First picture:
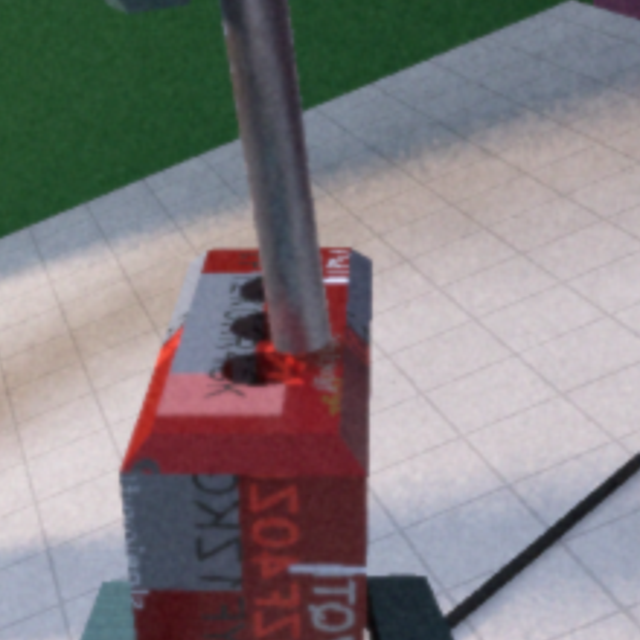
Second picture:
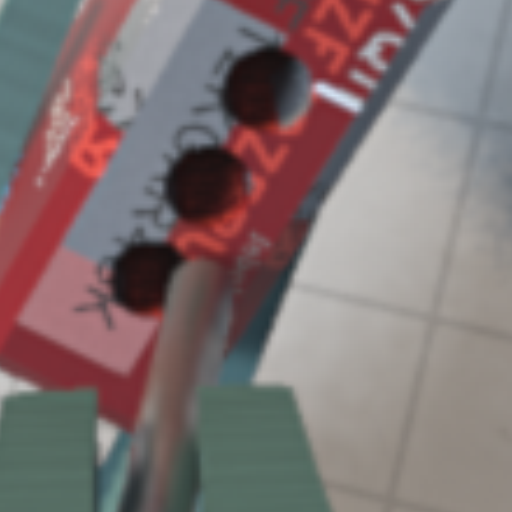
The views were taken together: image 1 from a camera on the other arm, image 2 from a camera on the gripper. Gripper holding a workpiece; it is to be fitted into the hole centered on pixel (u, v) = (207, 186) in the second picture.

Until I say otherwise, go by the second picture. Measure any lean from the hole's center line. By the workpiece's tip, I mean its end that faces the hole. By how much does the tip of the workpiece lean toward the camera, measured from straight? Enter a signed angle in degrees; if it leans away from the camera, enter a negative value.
-1.9°

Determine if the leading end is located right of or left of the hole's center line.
Left

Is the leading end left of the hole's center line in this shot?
Yes

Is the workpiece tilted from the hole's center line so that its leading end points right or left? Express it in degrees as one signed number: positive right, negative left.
6.8

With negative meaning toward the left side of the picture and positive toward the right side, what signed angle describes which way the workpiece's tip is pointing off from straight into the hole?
+6.8°

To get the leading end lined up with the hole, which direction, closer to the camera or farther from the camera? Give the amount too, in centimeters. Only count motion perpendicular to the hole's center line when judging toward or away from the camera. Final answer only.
0.8 cm closer

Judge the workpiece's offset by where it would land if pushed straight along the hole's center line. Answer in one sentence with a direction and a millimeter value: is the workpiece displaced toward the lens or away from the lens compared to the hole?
It is displaced 8 mm away from the lens.
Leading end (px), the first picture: (302, 340)
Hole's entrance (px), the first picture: (267, 326)
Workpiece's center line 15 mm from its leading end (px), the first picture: (278, 171)
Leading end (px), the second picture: (202, 288)
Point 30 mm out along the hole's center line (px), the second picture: (227, 352)
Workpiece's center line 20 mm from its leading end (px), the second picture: (179, 397)
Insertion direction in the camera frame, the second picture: [0.05, -0.42, 0.90]
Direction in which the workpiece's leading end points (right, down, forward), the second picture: [0.17, -0.40, 0.90]
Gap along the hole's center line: 0.2 cm
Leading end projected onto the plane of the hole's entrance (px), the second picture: (201, 279)
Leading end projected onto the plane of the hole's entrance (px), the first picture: (302, 359)

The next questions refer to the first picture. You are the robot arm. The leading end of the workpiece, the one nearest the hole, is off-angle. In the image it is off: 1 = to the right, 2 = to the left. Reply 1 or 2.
1
